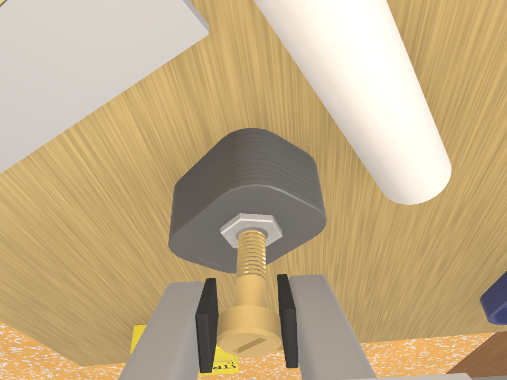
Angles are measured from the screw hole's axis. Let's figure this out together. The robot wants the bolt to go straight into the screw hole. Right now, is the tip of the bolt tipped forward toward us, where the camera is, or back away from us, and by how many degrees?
Back away from us, 6 degrees.

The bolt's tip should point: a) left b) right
a

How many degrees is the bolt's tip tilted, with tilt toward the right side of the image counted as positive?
4°
